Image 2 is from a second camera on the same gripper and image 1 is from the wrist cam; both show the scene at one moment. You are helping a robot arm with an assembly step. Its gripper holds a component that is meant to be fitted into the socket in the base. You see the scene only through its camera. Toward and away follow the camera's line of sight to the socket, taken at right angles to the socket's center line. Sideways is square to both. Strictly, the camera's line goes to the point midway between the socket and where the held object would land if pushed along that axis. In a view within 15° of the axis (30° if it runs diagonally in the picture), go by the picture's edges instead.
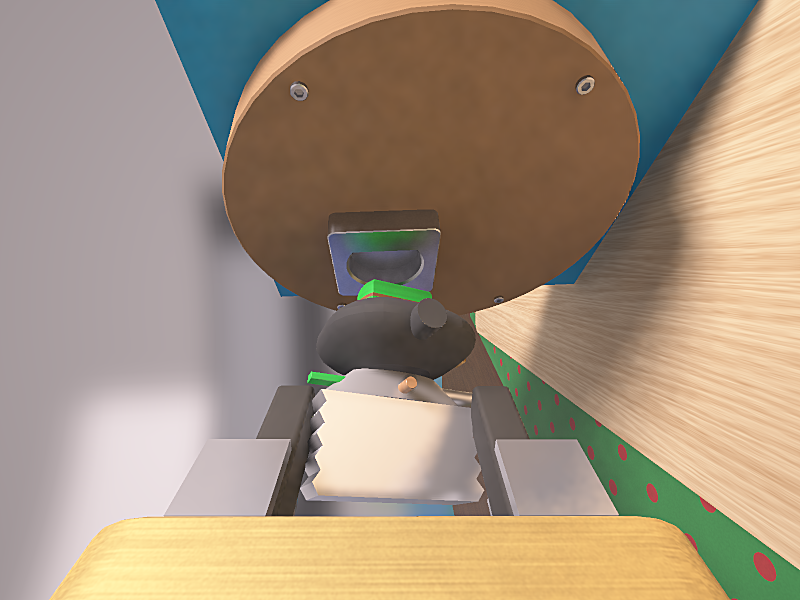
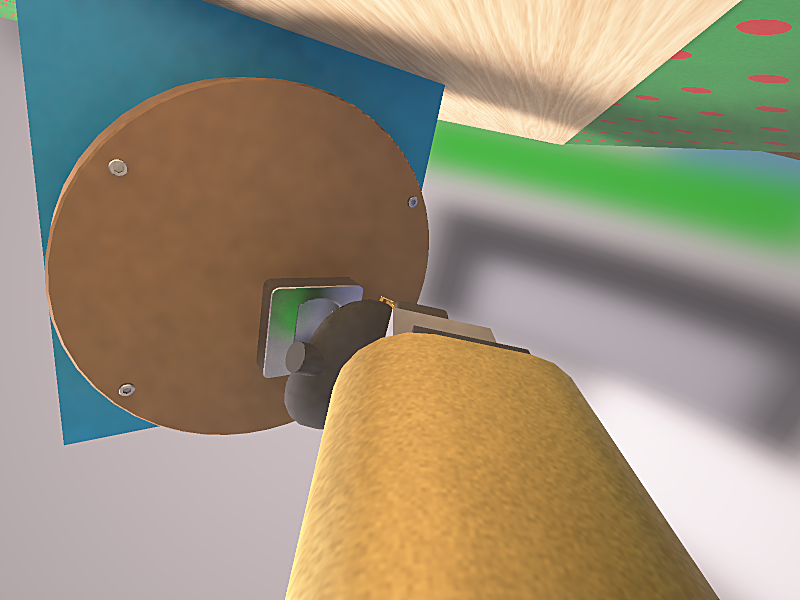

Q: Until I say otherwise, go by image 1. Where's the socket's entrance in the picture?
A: [385, 266]
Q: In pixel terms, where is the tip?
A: [394, 295]
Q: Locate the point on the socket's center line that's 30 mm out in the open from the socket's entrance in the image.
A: [388, 326]
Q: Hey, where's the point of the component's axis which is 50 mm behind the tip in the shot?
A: [394, 415]
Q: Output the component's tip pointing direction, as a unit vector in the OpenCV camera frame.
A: [0.00, -0.86, 0.51]
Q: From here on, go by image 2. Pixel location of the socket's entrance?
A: [315, 331]
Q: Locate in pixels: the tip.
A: [333, 339]
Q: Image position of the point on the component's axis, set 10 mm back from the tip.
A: [344, 351]
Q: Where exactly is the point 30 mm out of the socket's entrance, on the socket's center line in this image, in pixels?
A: [345, 364]
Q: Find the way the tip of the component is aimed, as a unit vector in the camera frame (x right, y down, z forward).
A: [-0.57, -0.46, 0.68]
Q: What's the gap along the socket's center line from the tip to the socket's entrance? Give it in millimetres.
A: 14 mm
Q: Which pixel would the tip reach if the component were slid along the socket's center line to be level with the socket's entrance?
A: [319, 324]
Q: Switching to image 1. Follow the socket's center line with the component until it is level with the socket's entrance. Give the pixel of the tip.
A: [393, 268]
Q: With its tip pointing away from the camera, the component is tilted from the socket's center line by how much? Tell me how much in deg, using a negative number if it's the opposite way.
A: -2
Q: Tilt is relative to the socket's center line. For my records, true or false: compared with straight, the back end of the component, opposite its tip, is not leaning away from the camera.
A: False
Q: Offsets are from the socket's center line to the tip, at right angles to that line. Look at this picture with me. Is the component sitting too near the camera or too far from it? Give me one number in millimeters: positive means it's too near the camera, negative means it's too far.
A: -2 mm
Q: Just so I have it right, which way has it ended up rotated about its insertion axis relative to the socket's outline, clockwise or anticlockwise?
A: Clockwise
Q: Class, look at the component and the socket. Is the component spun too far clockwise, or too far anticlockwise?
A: clockwise
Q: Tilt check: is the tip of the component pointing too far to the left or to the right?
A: right
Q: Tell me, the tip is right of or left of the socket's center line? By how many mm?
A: Right, 3 mm
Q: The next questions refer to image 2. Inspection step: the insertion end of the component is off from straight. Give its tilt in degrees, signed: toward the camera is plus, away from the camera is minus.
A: 4°
